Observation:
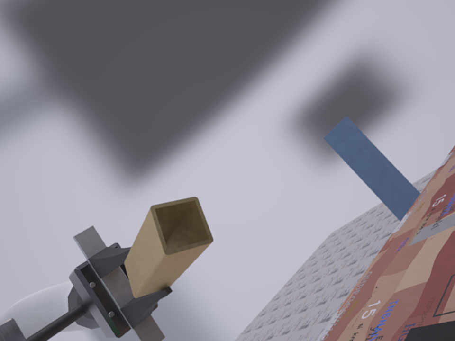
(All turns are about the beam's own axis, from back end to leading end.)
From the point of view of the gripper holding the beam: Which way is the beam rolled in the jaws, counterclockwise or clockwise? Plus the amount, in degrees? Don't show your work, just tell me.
20° counterclockwise
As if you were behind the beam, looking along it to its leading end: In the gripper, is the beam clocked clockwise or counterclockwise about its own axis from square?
counterclockwise
